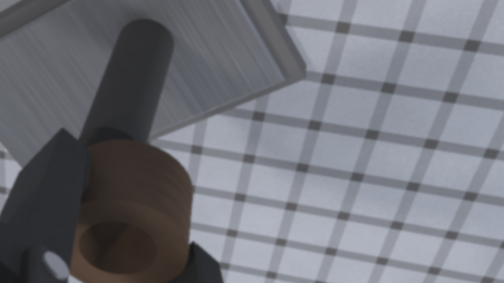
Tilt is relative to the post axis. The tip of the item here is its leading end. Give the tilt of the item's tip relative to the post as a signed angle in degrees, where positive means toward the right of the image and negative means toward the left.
-5°
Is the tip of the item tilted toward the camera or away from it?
toward
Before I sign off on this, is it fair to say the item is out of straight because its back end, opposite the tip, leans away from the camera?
Yes
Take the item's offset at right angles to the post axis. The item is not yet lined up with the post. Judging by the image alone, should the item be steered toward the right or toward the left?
Toward the left
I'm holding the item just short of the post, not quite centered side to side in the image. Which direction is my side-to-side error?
Rightward.
